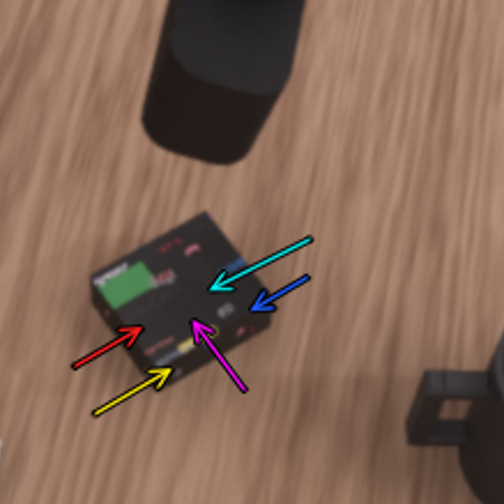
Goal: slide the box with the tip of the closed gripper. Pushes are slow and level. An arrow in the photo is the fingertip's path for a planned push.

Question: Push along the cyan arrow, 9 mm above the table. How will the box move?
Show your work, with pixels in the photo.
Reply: The push goes from (309, 239) to (211, 289).
In the photo, it goes mostly left.
The center of mass is at (181, 301). Projected to the push's height, it's at (180, 307).
The push's line passes through the center of mass.
Pushing left, through the center of mass, slides it with almost no turn.
Answer: It slides along with almost no turn.
